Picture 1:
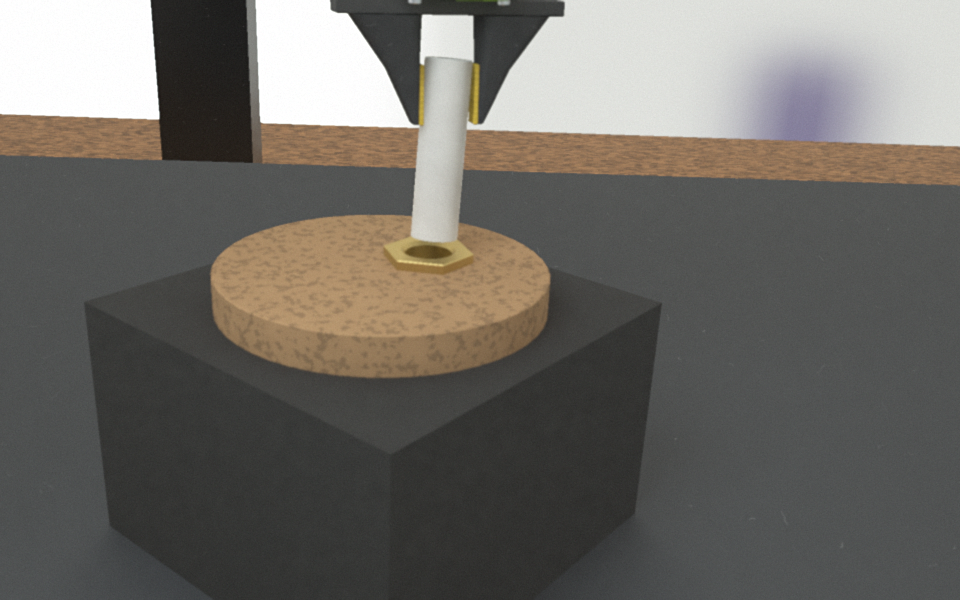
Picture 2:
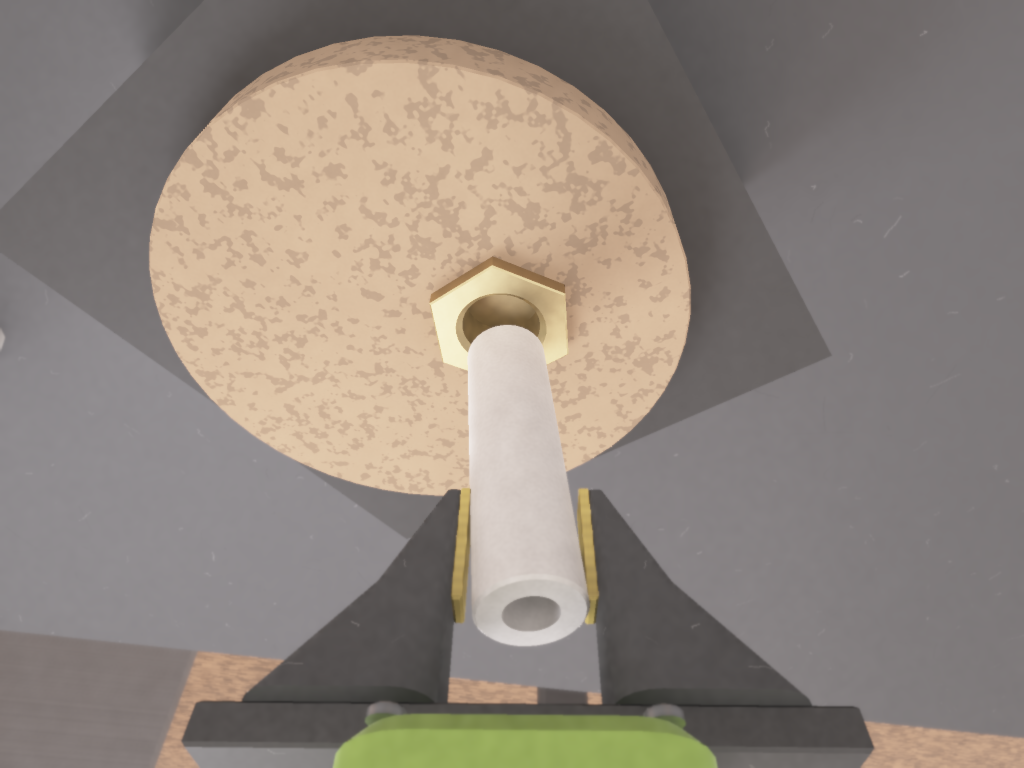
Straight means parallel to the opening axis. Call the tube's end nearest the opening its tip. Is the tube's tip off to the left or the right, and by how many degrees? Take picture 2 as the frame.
The left, 4°
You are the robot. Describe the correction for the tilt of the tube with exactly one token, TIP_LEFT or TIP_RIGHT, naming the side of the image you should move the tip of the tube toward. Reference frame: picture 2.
TIP_RIGHT
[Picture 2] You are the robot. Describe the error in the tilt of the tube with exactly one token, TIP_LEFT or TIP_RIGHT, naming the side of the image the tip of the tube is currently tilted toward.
TIP_LEFT
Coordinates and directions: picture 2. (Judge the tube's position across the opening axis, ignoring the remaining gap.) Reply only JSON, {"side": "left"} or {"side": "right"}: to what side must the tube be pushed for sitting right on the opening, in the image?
{"side": "left"}
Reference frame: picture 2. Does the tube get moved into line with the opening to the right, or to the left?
left
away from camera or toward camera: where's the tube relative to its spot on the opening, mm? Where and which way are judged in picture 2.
away from camera, 3 mm
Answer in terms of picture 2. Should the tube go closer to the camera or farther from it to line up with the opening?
Closer
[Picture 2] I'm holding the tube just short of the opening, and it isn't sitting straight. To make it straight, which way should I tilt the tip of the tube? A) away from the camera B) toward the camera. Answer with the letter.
B
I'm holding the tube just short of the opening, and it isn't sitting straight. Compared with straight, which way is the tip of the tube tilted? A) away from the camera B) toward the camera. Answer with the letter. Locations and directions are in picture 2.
A
